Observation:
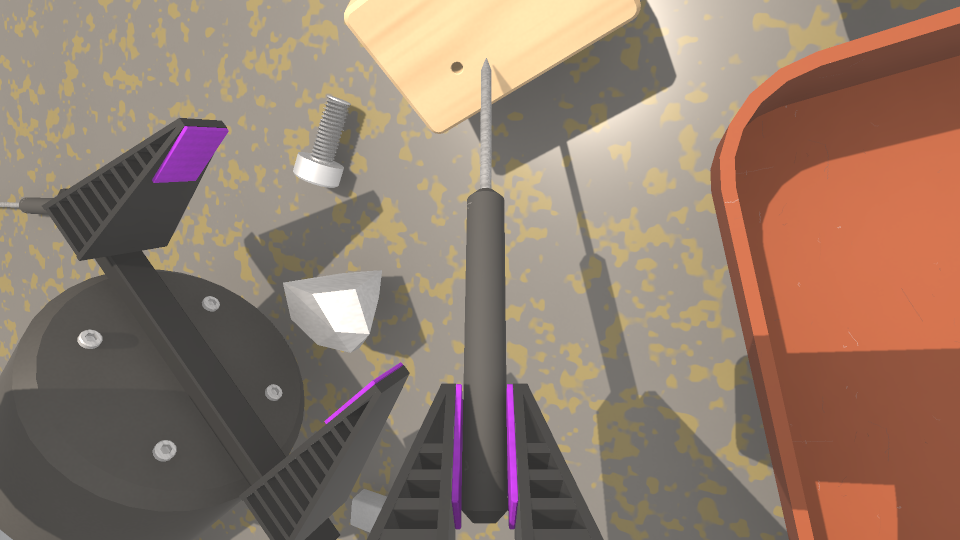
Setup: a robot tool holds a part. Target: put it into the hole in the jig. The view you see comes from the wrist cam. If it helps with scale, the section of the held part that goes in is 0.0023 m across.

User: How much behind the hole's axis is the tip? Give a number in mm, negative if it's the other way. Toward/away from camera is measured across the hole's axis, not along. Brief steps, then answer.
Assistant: Tip at (486, 58), hole at (457, 68)
Gap along the axis ≈ 1.4 mm
Pushed straight in, it lands at (486, 56)
Its miss has a component of 13.4 px toward the viewer
Scale that way ≈ 4.32 px/mm
Offset = 13.4 / 4.32 = 3.1 mm
Final answer: -3.1

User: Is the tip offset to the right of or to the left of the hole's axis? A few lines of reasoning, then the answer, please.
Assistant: Tip at (486, 58), hole at (457, 68)
Gap along the axis ≈ 1.4 mm
Pushed straight in, it lands at (486, 56)
Its miss has a component of 28.6 px to the right
Scale that way ≈ 4.37 px/mm
Offset = 28.6 / 4.37 = 6.5 mm
Final answer: right

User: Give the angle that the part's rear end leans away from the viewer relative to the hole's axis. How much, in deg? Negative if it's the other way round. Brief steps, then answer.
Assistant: If it were straight, the part would be seen about 23° from end-on
It's seen about 46° from end-on
Its rear end leans 46 - 23 = 23° away from the viewer, so its tip points toward the viewer
Final answer: 23

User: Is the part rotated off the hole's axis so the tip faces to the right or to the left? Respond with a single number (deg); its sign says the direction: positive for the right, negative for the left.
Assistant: -1

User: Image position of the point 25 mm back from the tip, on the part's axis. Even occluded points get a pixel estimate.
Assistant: (485, 151)

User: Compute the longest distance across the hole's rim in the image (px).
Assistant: 12

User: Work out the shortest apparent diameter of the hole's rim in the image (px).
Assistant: 11

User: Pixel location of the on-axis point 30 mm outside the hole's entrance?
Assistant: (452, 135)

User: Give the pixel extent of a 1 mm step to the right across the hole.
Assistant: 4.3

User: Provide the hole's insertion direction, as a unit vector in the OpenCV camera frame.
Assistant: [0.00, -0.70, 0.71]

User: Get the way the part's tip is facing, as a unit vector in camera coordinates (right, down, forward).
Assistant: [0.01, -0.92, 0.38]

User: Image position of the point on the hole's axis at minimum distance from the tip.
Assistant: (457, 70)
